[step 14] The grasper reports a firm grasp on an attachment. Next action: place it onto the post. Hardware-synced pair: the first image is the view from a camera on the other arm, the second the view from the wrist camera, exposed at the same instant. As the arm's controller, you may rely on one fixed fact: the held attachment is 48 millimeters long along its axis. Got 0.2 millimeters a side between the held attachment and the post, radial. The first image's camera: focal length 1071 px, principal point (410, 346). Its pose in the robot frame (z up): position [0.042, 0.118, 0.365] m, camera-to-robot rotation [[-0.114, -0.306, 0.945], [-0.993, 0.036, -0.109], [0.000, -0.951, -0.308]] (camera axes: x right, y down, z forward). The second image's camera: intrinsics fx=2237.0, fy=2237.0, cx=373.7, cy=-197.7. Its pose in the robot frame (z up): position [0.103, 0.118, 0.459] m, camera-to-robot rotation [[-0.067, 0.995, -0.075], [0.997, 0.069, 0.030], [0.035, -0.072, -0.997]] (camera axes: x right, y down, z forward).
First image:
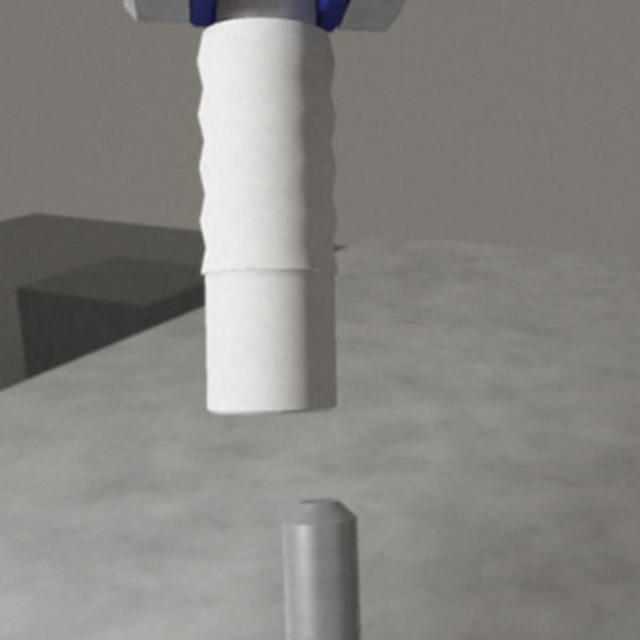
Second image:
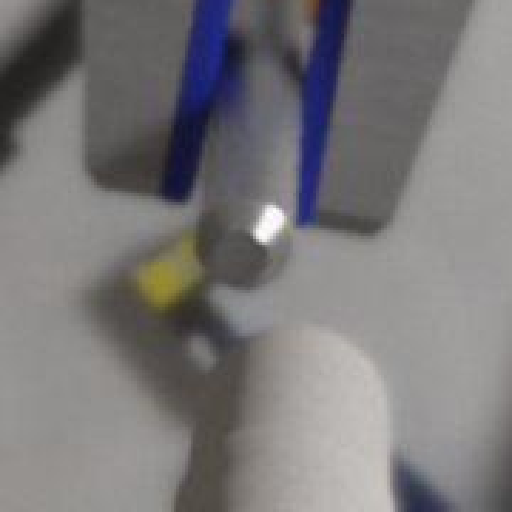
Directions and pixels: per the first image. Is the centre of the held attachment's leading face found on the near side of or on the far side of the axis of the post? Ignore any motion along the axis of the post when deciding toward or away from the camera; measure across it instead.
far side

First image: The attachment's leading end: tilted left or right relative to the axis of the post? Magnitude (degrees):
left, 1°
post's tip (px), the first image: (319, 501)
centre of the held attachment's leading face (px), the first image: (273, 410)
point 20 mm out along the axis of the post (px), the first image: (310, 250)
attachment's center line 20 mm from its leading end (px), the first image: (269, 174)
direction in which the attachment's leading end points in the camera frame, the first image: [0.02, 1.00, 0.00]
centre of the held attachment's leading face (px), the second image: (292, 410)
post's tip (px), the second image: (241, 255)
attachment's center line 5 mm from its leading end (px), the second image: (288, 457)
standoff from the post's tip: 7.1 mm
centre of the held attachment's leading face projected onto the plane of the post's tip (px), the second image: (295, 349)
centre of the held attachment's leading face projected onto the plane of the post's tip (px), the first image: (276, 494)

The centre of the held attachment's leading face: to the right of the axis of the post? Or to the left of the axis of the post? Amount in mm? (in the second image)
right, 3.5 mm
